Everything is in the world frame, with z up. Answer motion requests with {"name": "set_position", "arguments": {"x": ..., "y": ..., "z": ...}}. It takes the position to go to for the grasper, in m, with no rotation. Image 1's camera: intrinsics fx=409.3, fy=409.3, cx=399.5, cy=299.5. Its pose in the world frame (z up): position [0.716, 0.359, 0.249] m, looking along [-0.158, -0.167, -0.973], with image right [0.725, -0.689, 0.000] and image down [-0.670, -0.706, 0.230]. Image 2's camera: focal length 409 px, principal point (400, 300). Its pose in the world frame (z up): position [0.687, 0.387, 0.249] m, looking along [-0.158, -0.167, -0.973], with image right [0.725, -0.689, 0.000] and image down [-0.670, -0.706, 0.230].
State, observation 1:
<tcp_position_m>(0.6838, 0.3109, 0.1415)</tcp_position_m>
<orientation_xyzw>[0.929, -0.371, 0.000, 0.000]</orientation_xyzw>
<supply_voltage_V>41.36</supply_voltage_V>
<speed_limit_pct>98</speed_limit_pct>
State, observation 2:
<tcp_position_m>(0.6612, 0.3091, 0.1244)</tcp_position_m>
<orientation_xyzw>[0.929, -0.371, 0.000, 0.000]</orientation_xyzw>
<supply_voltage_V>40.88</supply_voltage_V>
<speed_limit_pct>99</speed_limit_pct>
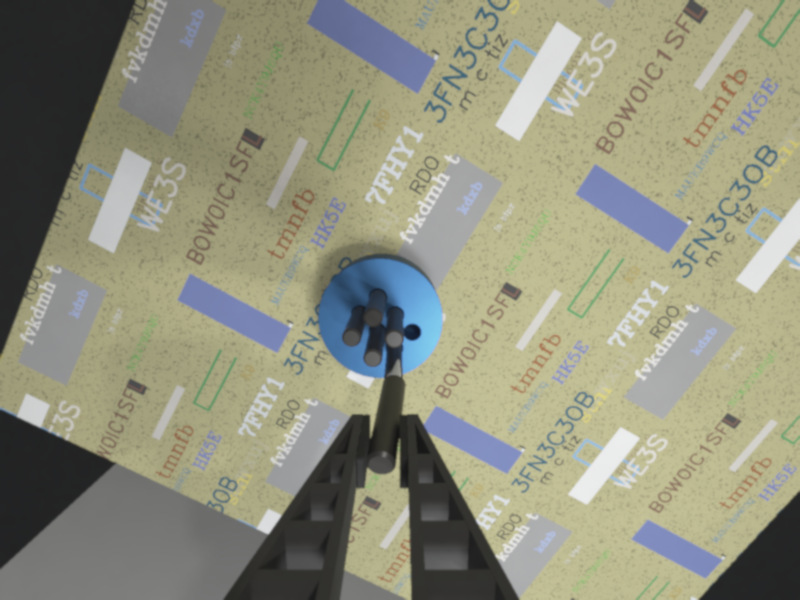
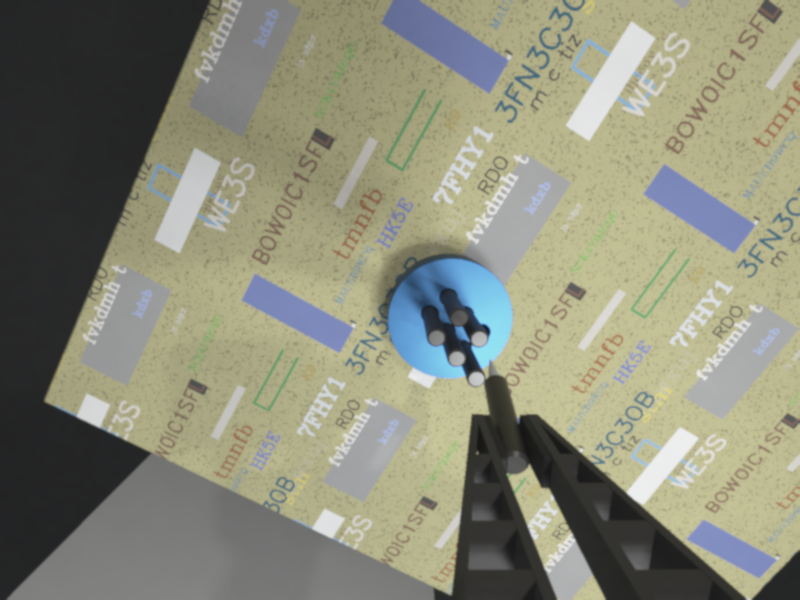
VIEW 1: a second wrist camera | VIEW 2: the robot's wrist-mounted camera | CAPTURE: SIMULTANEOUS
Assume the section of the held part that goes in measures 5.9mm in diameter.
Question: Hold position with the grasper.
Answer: {"name": "set_position", "arguments": {"x": 0.6612, "y": 0.3091, "z": 0.1244}}
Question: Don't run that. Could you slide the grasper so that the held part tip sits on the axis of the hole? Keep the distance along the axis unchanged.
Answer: {"name": "set_position", "arguments": {"x": 0.6628, "y": 0.2993, "z": 0.1244}}
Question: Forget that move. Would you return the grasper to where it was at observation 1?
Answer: {"name": "set_position", "arguments": {"x": 0.6838, "y": 0.3109, "z": 0.1415}}
